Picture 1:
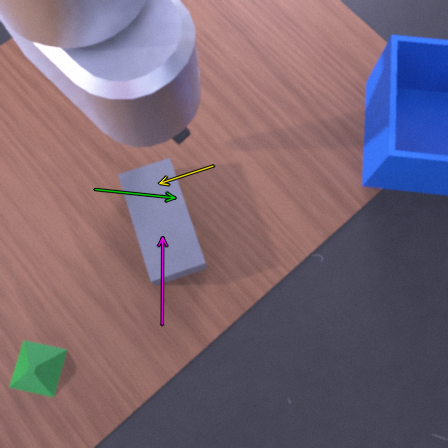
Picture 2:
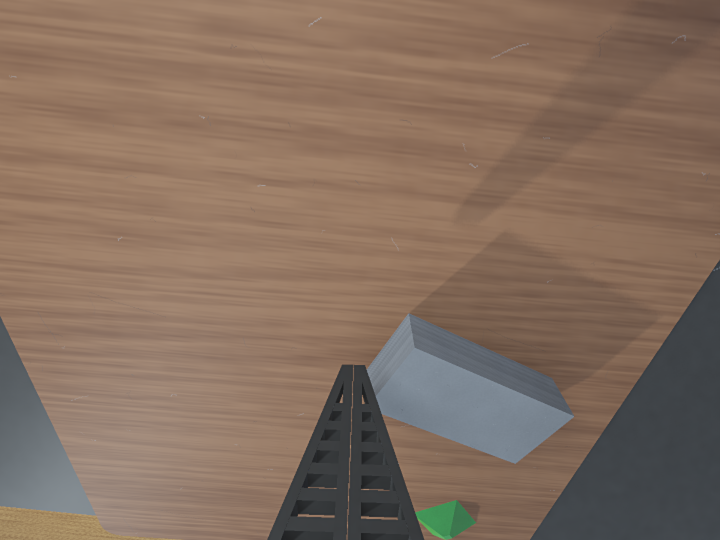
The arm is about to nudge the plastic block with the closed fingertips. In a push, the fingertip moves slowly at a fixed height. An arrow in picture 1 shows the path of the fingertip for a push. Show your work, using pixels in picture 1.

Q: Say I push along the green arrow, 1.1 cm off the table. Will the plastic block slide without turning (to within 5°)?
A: Center of mass: [162, 221]
Path: [95, 189] to [174, 197]
Looking along the push, its line passes 1.9 cm left of the center of mass.
Pushing on the left turns it clockwise.
Answer: No.
